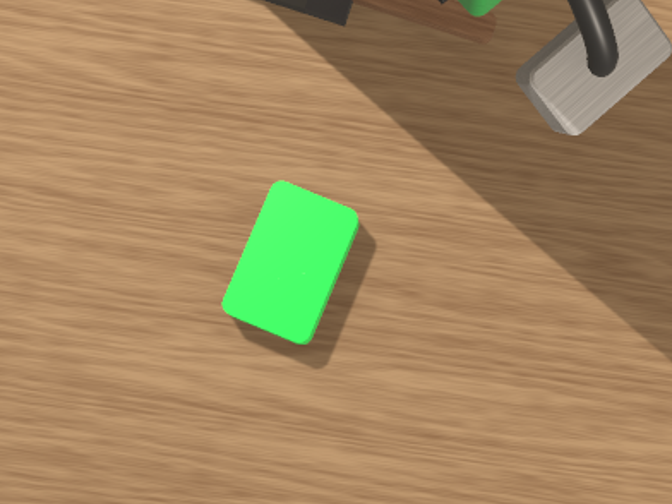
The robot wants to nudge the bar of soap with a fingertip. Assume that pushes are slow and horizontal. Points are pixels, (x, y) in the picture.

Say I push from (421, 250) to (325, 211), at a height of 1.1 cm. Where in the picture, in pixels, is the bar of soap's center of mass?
(291, 263)

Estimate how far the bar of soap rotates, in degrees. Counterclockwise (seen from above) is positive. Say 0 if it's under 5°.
25
